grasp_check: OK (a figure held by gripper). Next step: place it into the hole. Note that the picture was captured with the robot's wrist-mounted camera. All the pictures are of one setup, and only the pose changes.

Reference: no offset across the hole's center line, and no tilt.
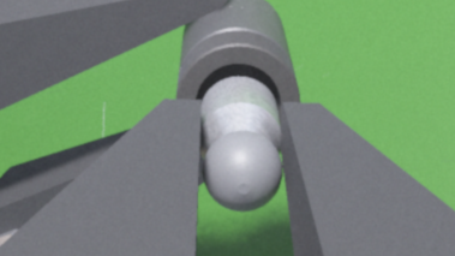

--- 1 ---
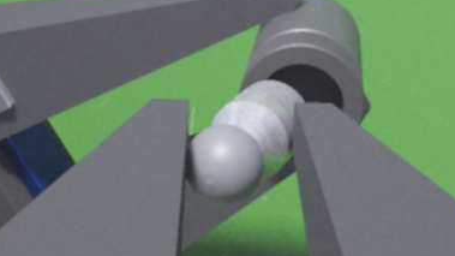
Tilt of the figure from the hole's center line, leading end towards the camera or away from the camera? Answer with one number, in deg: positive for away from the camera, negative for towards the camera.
+0.1

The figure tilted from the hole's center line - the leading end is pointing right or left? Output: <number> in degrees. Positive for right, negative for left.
+14.3

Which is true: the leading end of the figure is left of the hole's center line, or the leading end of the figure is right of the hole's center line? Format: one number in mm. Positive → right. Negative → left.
-4.6

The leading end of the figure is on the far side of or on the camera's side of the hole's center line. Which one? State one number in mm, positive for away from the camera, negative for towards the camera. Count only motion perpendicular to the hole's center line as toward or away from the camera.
+1.9
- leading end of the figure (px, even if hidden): [273, 117]
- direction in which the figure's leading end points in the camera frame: [0.35, -0.18, 0.92]
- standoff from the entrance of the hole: 3.4 mm

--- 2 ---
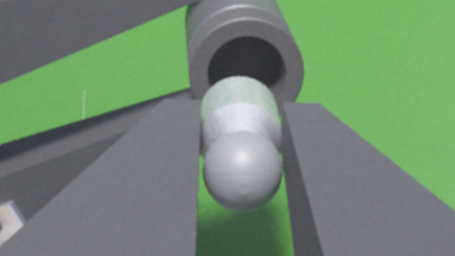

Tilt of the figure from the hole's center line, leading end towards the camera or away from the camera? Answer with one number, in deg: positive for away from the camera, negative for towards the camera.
-0.3

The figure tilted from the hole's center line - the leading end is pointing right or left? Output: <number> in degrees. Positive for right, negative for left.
+3.1

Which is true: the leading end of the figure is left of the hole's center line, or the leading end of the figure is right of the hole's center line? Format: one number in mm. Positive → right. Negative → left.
-3.2

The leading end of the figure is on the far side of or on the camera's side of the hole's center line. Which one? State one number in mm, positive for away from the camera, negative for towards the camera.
+0.5
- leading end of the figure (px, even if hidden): [238, 112]
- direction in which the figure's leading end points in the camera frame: [-0.02, -0.25, 0.97]
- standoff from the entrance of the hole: 18.0 mm

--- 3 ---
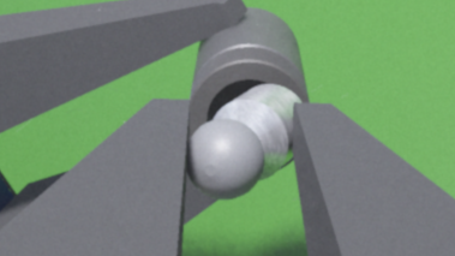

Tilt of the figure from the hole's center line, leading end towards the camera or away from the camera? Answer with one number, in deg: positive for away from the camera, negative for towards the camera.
+7.2

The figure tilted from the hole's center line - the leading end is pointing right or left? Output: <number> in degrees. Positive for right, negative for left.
+19.0

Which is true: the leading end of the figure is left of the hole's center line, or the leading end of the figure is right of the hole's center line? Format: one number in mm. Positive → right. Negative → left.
+4.2

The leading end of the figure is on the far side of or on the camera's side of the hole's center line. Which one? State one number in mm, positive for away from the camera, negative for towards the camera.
-1.2
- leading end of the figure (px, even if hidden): [272, 121]
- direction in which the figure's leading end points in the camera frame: [0.34, -0.11, 0.93]
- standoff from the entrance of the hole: 4.4 mm

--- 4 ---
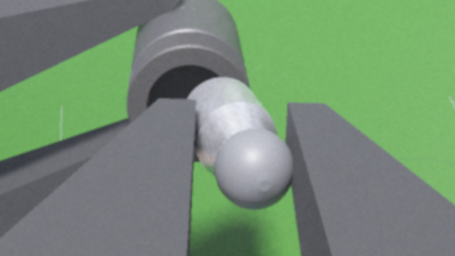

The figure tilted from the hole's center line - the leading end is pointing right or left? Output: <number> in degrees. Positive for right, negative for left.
-10.3

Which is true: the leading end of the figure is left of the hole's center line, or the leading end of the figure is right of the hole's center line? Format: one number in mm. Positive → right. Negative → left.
+5.4

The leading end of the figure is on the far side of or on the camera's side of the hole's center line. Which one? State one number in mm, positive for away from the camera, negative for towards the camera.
+0.5
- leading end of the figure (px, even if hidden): [219, 113]
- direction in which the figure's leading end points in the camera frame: [-0.23, -0.23, 0.94]
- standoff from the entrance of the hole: 3.7 mm

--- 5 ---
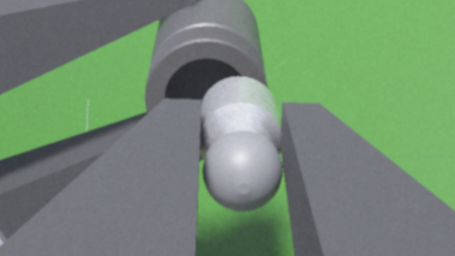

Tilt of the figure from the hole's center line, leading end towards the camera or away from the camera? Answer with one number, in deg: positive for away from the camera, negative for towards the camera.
0.0

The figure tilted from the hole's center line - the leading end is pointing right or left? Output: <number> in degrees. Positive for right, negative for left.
+0.1

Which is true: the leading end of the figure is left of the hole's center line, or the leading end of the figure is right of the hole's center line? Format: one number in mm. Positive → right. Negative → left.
+5.8

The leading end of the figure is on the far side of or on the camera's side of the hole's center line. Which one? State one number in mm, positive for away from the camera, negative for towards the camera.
+0.5
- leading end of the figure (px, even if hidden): [238, 112]
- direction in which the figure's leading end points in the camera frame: [-0.02, -0.25, 0.97]
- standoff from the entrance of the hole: 5.9 mm

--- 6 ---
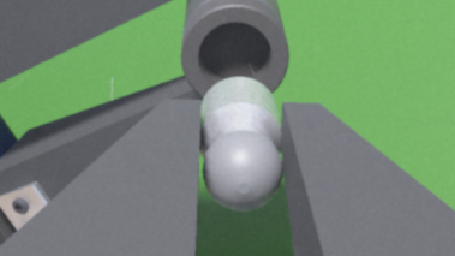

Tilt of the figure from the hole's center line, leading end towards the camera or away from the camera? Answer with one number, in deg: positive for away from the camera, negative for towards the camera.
+0.4

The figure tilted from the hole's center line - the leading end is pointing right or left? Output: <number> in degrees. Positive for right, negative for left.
-0.1

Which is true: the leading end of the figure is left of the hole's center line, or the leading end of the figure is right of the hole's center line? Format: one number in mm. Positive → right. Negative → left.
0.0

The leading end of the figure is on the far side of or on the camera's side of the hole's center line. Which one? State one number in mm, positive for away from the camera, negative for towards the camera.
+0.1
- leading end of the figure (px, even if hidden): [238, 112]
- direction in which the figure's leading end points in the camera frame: [-0.02, -0.24, 0.97]
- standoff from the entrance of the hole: 31.2 mm

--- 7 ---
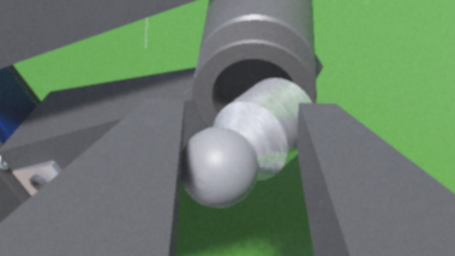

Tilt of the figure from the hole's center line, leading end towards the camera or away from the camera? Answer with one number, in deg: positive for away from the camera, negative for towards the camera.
+9.5

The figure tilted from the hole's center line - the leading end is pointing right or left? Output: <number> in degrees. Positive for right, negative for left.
+23.5

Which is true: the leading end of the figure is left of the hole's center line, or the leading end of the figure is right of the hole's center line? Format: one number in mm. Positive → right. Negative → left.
+5.1

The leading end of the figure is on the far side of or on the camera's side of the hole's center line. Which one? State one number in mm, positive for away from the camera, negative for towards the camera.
+0.2
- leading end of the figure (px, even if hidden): [281, 114]
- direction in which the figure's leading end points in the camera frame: [0.45, -0.22, 0.87]
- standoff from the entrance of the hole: 5.6 mm
